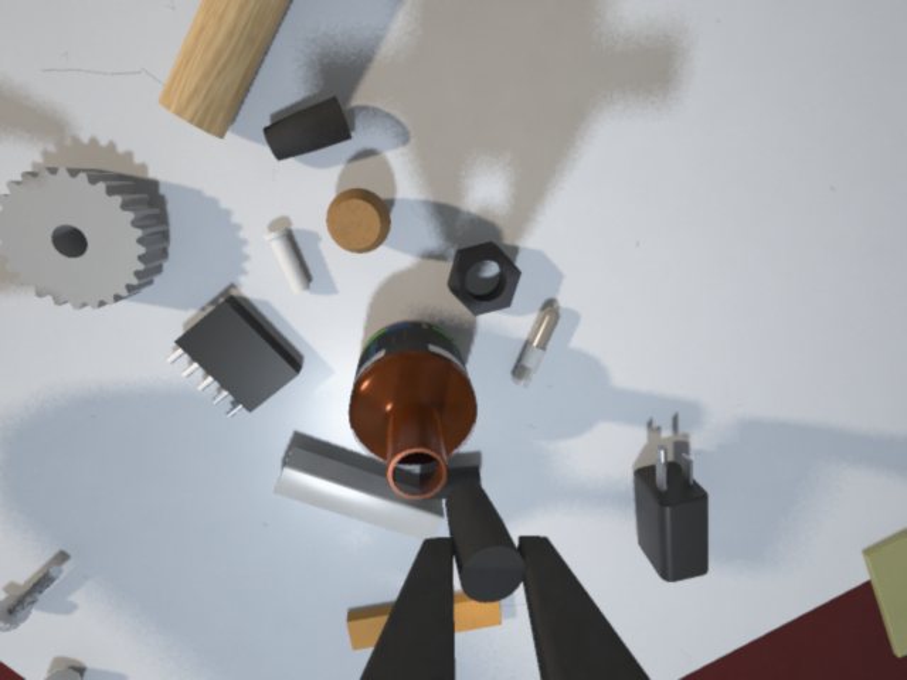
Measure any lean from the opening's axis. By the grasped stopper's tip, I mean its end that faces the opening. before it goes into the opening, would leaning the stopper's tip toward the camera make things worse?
no

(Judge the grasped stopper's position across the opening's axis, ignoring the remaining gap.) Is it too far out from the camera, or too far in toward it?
Too far out from the camera, 4.9 mm.

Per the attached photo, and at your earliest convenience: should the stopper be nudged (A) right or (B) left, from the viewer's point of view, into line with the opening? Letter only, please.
B

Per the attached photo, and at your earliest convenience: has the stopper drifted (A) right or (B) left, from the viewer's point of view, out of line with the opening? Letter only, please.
A

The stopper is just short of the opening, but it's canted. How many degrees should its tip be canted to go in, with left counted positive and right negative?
-4.9°

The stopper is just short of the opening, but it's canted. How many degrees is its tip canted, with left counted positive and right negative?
+4.9°

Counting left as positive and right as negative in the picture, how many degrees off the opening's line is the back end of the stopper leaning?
-4.9°
